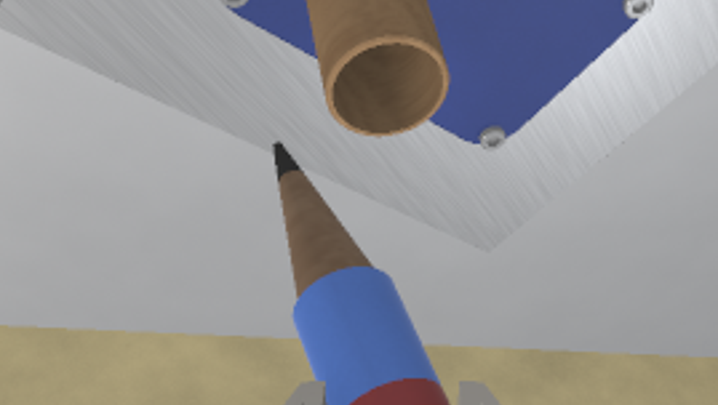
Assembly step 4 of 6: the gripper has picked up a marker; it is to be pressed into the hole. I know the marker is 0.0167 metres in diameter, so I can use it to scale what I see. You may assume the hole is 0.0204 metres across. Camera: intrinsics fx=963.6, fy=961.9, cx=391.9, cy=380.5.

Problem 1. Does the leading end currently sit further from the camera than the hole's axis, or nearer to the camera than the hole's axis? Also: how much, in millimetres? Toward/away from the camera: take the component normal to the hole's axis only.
0 mm
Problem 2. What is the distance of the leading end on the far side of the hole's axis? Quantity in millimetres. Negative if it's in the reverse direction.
0
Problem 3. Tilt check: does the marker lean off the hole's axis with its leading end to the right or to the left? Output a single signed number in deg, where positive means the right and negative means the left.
-10
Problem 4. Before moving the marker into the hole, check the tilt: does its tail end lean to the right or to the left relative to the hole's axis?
Right
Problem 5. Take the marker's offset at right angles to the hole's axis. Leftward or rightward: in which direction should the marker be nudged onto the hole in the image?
Rightward
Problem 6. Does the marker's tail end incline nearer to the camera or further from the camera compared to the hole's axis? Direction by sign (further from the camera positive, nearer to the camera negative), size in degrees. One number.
-1
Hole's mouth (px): [388, 90]
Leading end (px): [277, 145]
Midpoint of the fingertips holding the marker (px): [392, 394]
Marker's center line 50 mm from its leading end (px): [369, 362]
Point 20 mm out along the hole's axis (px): [407, 169]
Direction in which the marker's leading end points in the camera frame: [-0.34, -0.78, 0.53]
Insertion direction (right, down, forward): [-0.17, -0.83, 0.53]
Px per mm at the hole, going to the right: 5.5
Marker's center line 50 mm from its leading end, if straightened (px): [313, 380]
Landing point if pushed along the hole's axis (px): [272, 114]
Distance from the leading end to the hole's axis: 21 mm
